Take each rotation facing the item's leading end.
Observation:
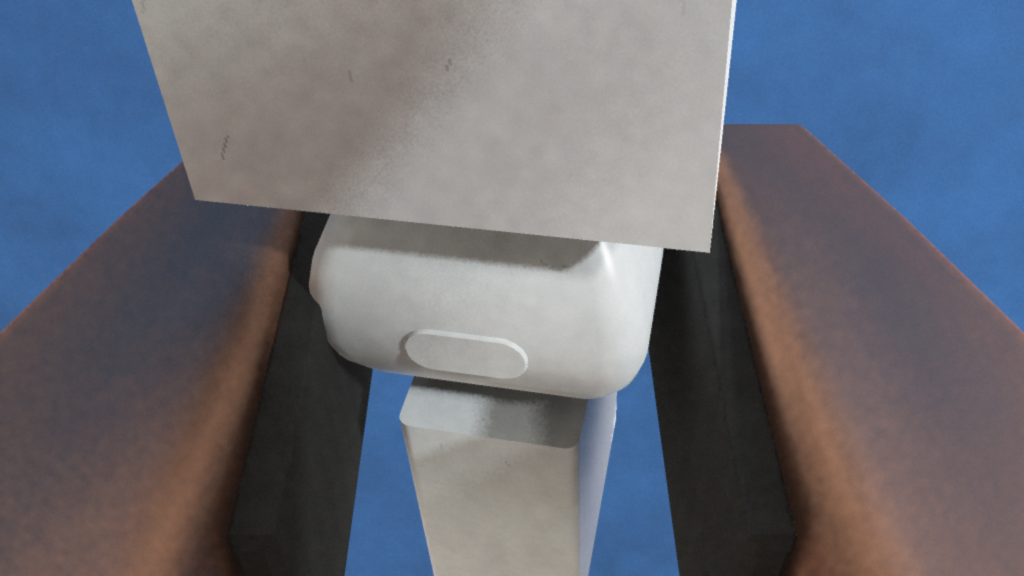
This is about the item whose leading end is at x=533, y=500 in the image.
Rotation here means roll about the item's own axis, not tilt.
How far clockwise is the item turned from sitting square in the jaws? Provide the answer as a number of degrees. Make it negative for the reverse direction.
-12
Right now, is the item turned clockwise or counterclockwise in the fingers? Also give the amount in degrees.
counterclockwise, 12°
